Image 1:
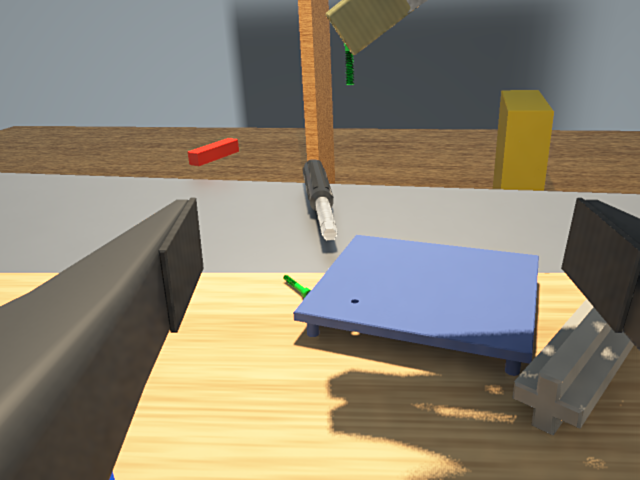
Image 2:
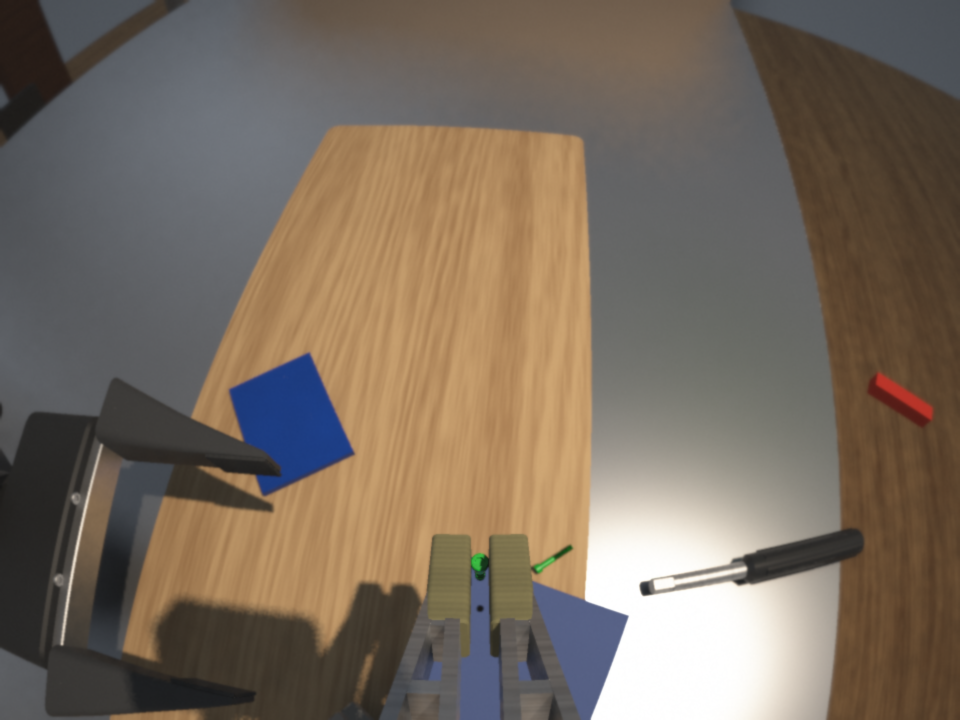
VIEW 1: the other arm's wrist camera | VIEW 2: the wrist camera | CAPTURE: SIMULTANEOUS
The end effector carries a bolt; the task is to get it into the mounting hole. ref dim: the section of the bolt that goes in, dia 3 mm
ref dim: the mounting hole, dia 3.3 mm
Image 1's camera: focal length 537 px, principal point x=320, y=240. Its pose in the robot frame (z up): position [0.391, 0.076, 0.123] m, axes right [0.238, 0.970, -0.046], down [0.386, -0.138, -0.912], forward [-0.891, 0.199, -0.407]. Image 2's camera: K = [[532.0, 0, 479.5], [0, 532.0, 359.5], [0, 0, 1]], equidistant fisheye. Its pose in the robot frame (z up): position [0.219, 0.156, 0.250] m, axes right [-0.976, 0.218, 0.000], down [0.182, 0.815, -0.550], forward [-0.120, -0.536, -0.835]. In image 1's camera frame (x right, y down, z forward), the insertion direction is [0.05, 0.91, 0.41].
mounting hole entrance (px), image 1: x=354, y=301
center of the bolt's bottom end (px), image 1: x=350, y=84
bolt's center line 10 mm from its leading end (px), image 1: x=349, y=52
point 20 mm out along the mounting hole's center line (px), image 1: x=353, y=256
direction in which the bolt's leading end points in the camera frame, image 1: [0.05, 0.91, 0.41]
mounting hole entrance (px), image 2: x=480, y=608
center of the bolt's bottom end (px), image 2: x=480, y=576
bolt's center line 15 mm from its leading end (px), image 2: x=480, y=566
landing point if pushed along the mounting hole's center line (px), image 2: x=480, y=608
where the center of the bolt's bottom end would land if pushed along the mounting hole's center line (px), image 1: x=355, y=301
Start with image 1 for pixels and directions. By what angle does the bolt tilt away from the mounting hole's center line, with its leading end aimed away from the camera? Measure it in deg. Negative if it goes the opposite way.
+0.2
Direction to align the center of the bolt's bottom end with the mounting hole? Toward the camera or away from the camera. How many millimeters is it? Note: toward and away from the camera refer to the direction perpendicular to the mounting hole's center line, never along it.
0 mm
